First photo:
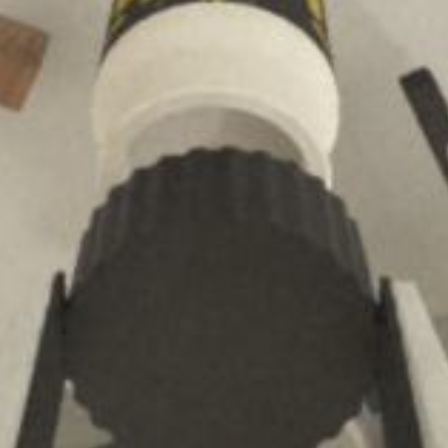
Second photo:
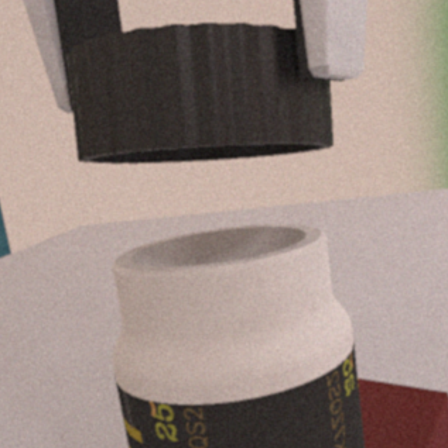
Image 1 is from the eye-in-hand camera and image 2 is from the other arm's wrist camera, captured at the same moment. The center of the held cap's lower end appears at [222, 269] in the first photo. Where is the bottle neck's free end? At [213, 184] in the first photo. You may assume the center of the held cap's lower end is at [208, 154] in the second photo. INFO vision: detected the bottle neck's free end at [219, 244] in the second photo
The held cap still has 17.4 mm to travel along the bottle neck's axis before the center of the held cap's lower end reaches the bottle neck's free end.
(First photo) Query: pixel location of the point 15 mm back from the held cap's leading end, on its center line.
[221, 339]

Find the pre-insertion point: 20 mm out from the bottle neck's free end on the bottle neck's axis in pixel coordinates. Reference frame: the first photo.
[210, 272]

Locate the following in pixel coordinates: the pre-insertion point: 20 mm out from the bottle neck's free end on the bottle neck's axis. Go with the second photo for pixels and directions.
[204, 140]

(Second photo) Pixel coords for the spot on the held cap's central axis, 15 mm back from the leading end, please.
[201, 70]

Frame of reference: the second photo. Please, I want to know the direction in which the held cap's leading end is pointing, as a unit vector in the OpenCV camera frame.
[0.06, 0.99, 0.12]

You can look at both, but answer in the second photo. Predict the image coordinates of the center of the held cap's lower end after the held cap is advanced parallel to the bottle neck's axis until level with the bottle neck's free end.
[221, 246]

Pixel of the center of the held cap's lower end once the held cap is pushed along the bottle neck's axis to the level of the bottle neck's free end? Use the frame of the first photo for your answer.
[223, 193]

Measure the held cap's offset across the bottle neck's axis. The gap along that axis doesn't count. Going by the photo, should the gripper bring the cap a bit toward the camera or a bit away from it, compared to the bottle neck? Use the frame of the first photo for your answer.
A bit toward the camera, 2.1 mm.

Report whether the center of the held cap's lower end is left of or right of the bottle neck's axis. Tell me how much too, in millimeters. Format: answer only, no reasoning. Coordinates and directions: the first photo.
Right, 1.8 mm

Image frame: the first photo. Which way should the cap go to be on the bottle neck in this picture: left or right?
left

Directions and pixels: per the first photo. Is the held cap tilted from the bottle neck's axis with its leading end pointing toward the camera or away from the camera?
Away

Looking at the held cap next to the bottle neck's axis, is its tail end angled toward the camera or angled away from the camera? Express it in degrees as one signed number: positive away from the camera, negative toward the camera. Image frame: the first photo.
-7
